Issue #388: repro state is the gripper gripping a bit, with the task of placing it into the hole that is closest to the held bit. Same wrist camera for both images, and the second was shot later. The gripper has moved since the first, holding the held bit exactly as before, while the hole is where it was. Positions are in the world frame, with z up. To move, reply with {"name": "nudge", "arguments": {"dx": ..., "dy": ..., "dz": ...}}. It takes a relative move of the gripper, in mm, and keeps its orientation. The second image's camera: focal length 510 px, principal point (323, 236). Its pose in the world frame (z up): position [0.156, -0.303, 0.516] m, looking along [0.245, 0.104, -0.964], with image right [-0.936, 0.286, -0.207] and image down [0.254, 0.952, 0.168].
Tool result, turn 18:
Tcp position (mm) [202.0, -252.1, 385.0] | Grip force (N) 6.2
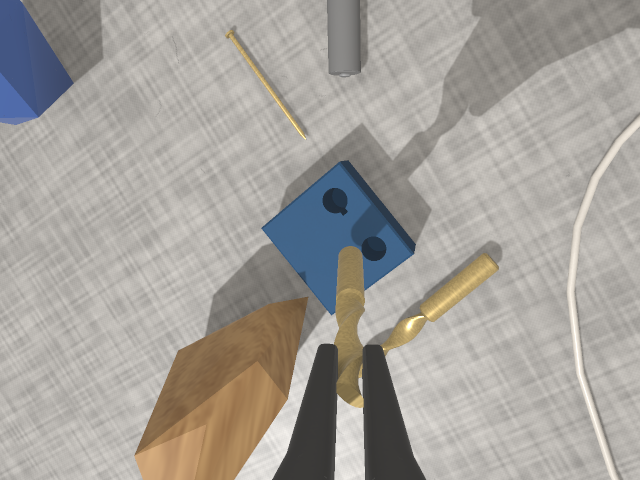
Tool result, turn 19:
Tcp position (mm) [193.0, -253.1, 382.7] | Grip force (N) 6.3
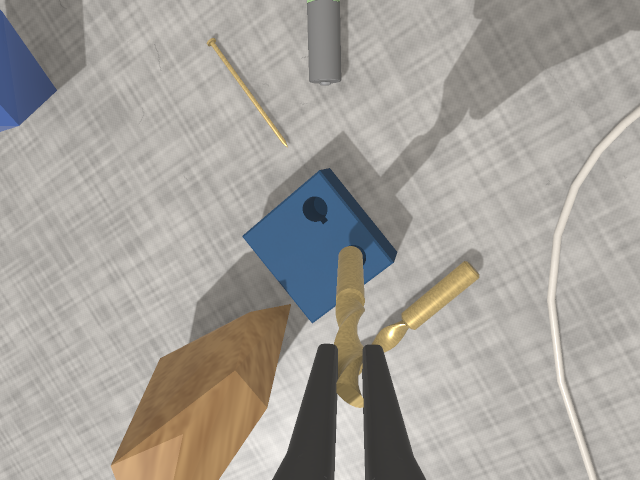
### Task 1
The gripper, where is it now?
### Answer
[193.0, -253.1, 382.7]
